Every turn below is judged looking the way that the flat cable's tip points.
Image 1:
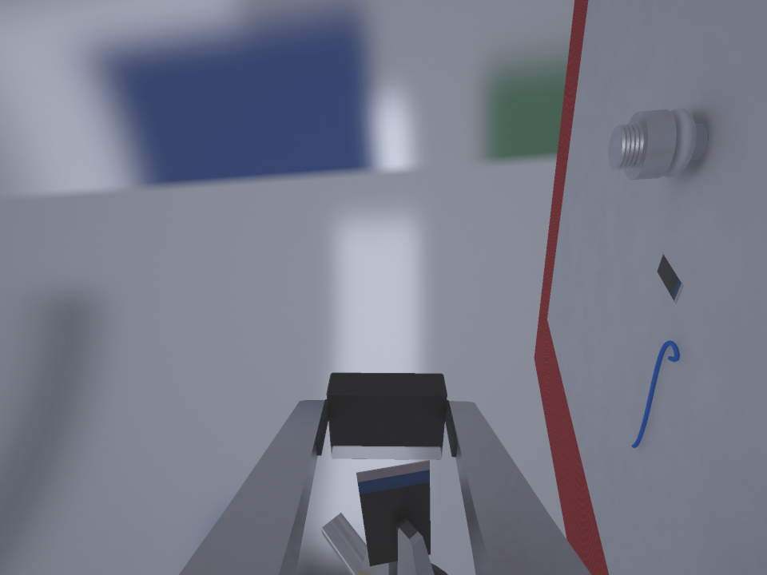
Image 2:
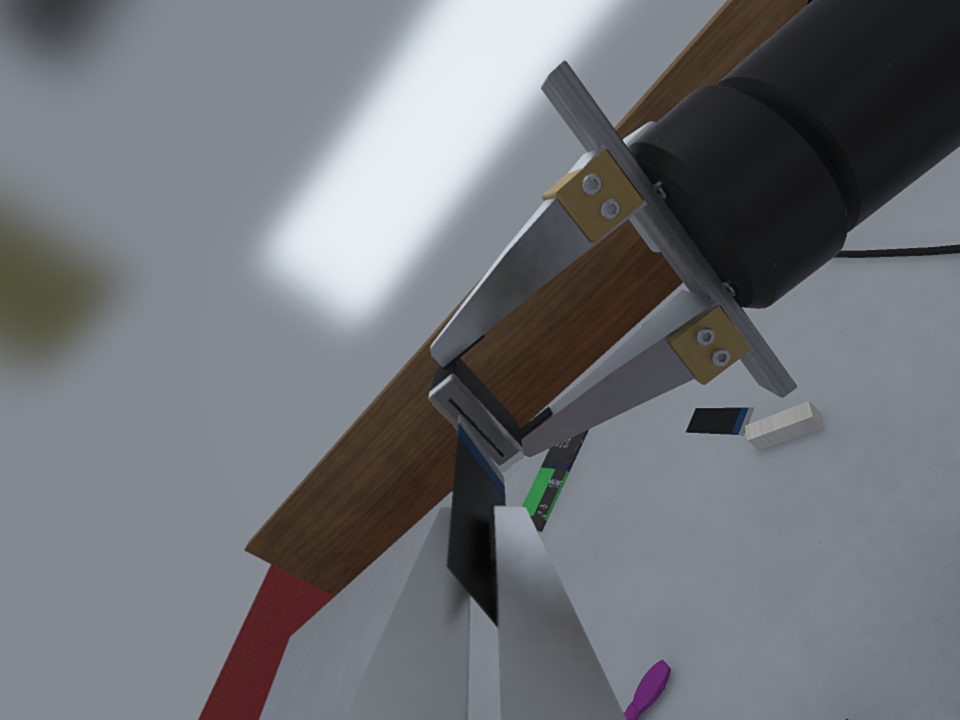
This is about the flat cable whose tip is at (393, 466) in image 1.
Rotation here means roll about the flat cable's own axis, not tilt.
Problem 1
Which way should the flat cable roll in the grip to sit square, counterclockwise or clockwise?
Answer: Clockwise
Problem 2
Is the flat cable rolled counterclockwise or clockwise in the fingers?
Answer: Counterclockwise
